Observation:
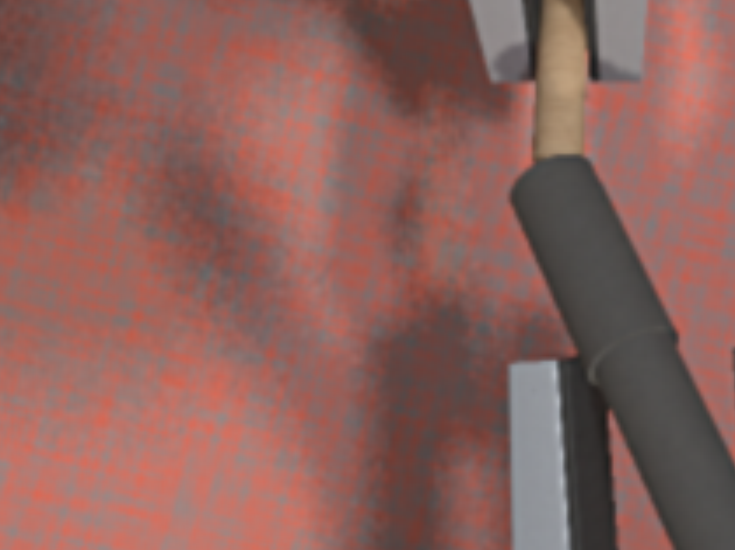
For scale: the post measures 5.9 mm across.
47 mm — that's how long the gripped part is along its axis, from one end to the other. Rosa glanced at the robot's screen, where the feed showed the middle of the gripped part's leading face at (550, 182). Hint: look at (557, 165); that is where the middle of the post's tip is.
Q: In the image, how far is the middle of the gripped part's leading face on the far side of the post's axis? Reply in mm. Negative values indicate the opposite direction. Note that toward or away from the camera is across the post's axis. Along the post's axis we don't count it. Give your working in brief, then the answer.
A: Leading end at (550, 182), post at (557, 165)
Gap along the axis ≈ 3.0 mm
Pushed straight on, it lands at (551, 158)
Its miss has a component of 6.6 px nearer to the camera
Scale that way ≈ 4.27 px/mm
Offset = 6.6 / 4.27 = 1.5 mm
So: -1.5

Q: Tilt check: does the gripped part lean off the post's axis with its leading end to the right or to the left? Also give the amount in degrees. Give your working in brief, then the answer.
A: Leading end at (550, 182)
30 mm back along its center line: (660, 412)
If it were straight, that would be at (538, 451)
The difference has a component of 119.2 px to the right
At about 10.15 px/mm, that's 119.2 / 10.15 = 11.7 mm
Its tail end leans asin(11.7 / 30) = 23° that way, so its leading end points to the left
So: 23 deg left

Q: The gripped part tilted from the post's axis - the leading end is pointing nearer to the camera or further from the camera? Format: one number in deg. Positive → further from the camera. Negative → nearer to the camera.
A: +9

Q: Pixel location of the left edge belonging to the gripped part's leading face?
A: (508, 195)

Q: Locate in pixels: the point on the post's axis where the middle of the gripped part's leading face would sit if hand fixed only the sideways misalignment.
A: (556, 188)
